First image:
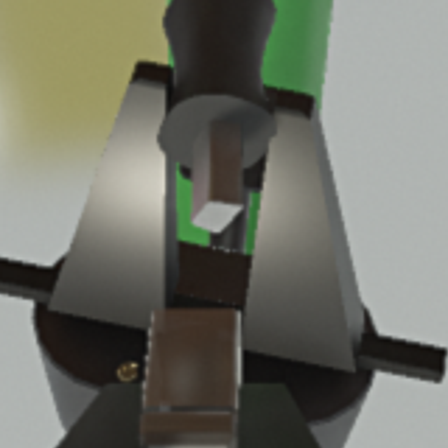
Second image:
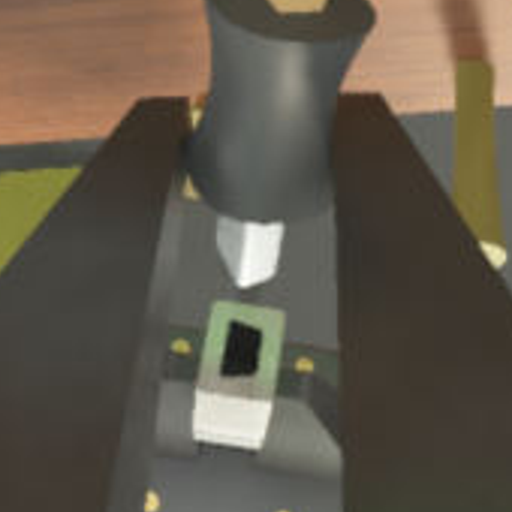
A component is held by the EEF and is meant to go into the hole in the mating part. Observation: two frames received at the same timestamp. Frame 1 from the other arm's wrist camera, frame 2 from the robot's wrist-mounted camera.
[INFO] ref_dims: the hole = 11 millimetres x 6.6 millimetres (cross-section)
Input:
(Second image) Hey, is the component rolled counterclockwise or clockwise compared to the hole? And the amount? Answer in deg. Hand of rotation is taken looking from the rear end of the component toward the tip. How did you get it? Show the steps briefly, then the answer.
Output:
Across its tip, its midline runs from (227, 264) to (264, 257)
Matched to the hole, that would run from (226, 257) to (265, 263)
So it's rolled about 28° counterclockwise
So: Counterclockwise, 28°
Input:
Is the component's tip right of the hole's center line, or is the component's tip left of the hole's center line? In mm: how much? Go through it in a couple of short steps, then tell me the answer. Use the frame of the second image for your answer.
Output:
Tip at (246, 260), hole at (242, 350)
Gap along the axis ≈ 30.4 mm
Pushed straight in, it lands at (233, 346)
Its miss has a component of 9.1 px left
Scale that way ≈ 5.7 px/mm
Offset = 9.1 / 5.7 = 1.6 mm
So: Left, 1.6 mm
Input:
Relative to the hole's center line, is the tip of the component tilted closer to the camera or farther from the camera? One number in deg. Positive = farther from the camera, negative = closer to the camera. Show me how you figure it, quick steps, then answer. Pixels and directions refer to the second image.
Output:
Tip at (246, 260)
30 mm back along its center line: (272, 92)
If it were straight, that would be at (263, 141)
The difference has a component of 56.1 px farther from the camera
At about 6.05 px/mm, that's 56.1 / 6.05 = 9.3 mm
Its rear end leans asin(9.3 / 30) = 18° that way, so its tip points closer to the camera
So: -18
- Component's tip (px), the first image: (215, 216)
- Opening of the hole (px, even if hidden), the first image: (198, 346)
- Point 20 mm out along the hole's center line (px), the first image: (203, 258)
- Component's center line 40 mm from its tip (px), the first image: (218, 37)
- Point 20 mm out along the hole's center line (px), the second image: (251, 296)
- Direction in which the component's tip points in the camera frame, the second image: [-0.17, 0.82, 0.54]
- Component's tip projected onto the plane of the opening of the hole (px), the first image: (208, 345)
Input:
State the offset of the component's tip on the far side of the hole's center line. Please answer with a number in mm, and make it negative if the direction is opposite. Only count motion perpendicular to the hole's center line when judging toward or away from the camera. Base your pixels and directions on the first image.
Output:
-0.5
